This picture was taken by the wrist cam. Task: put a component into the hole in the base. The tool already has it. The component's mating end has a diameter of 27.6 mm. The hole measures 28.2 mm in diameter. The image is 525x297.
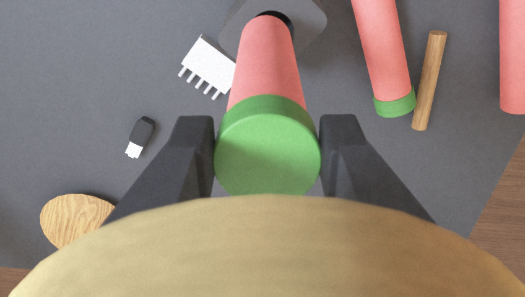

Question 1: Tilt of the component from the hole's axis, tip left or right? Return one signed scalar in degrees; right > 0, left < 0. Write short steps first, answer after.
Tip at (265, 41)
50 mm back along its center line: (266, 72)
If it were straight, that would be at (264, 76)
The difference has a component of 2.1 px right
At about 2.27 px/mm, that's 2.1 / 2.27 = 0.9 mm
Its back end leans asin(0.9 / 50) = 1° that way, so its tip points left
Answer: -1

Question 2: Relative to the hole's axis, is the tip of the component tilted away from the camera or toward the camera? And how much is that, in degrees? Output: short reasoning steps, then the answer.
Tip at (265, 41)
50 mm back along its center line: (266, 72)
If it were straight, that would be at (264, 76)
The difference has a component of 3.9 px toward the camera
At about 2.14 px/mm, that's 3.9 / 2.14 = 1.8 mm
Its back end leans asin(1.8 / 50) = 2° that way, so its tip points away from the camera
Answer: Away, 2°

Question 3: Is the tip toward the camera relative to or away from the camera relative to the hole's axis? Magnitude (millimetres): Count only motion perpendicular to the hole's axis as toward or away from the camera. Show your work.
Tip at (265, 41), hole at (271, 34)
Gap along the axis ≈ 19.7 mm
Pushed straight in, it lands at (266, 30)
Its miss has a component of 3.9 px toward the camera
Scale that way ≈ 1.69 px/mm
Offset = 3.9 / 1.69 = 2.3 mm
Answer: Toward, 2.3 mm
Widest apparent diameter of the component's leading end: 50 px
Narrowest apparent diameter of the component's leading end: 50 px
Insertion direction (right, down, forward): [0.02, -0.54, 0.84]
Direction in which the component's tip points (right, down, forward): [0.00, -0.51, 0.86]
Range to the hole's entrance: 24.3 cm
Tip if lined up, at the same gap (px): (270, 45)
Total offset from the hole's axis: 3.7 mm
